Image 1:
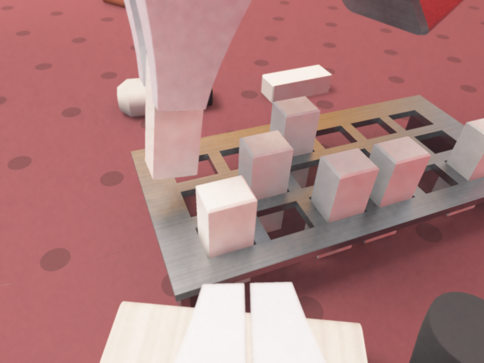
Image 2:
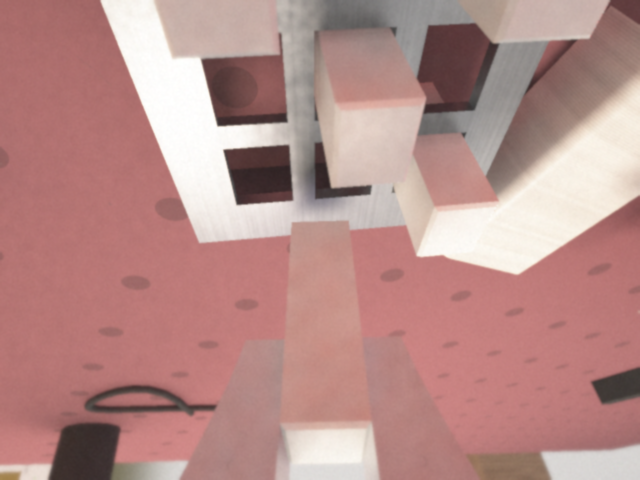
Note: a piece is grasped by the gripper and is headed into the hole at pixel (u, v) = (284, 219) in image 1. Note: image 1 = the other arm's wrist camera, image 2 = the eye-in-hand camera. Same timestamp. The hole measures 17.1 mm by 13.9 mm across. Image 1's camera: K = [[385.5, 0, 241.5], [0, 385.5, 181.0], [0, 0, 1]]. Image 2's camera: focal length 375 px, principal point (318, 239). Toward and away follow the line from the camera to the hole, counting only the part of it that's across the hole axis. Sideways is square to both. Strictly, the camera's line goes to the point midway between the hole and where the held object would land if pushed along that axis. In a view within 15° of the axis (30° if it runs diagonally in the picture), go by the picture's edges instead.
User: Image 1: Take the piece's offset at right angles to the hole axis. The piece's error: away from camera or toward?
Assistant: Away from the camera.
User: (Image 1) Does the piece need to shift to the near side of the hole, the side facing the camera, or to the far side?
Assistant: near
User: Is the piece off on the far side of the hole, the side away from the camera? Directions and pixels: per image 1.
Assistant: Yes
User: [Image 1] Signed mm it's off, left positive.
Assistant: 41 mm
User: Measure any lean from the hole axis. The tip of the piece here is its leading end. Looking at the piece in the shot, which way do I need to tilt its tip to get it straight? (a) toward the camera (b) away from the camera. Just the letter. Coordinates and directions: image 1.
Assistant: b
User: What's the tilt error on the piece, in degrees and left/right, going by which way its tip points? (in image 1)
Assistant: 6° left
